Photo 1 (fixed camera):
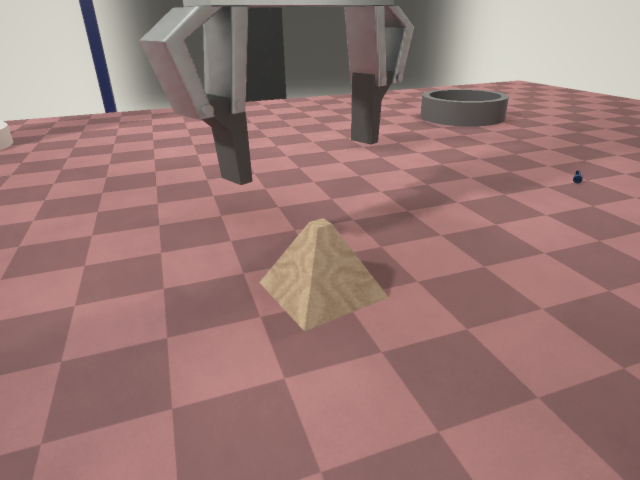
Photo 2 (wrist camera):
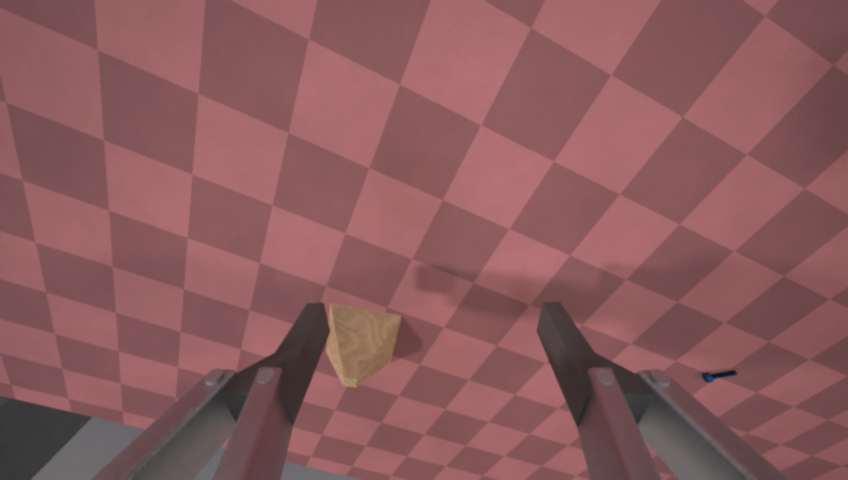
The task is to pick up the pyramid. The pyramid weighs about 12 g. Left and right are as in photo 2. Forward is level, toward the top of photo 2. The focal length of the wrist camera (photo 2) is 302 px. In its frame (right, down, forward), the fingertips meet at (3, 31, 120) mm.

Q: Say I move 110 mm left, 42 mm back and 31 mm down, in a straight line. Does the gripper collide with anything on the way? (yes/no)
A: yes

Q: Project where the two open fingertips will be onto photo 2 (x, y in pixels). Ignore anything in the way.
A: (160, 332) and (308, 332)

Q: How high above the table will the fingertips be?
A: 8 mm

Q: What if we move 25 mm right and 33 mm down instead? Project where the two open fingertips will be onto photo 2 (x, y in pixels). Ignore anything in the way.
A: (398, 270) and (570, 269)

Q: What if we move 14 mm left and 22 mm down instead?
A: (311, 283) and (492, 282)
